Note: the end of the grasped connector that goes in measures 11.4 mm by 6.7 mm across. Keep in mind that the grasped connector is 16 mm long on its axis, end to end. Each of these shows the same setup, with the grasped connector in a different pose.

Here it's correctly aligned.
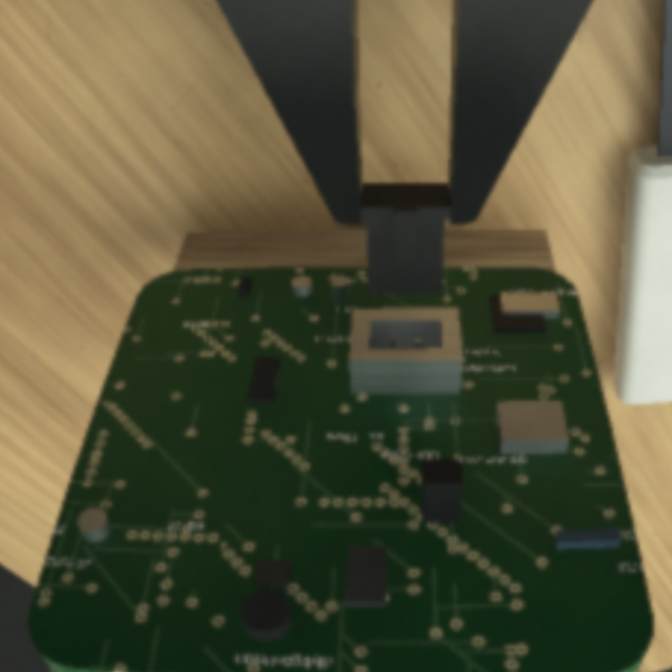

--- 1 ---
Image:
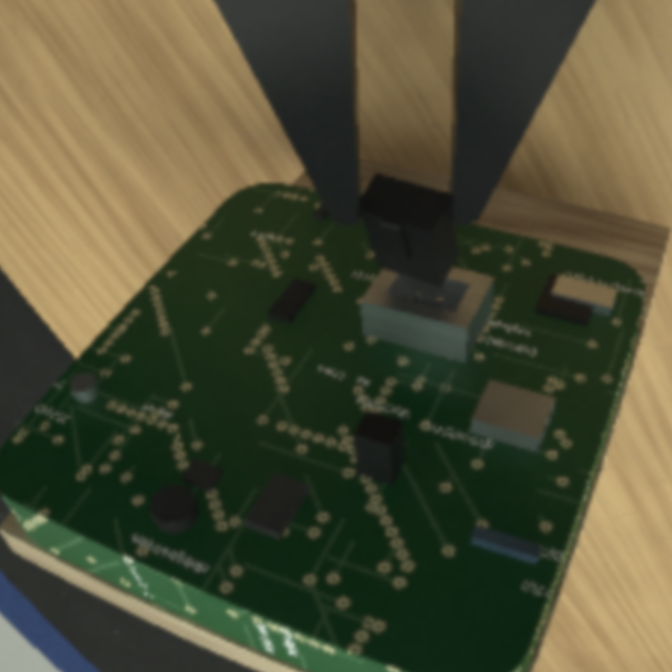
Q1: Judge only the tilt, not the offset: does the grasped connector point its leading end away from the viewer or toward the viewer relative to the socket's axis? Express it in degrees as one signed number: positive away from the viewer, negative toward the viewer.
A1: +17
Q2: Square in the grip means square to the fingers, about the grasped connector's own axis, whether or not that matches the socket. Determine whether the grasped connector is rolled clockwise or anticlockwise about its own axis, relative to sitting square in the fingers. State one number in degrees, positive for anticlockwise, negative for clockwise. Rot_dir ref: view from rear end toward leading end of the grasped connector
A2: -26
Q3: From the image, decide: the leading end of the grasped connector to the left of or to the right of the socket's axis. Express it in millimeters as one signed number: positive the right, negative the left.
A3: -1.5
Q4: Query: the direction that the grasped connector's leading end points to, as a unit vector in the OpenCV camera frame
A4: [0.14, 0.46, 0.88]
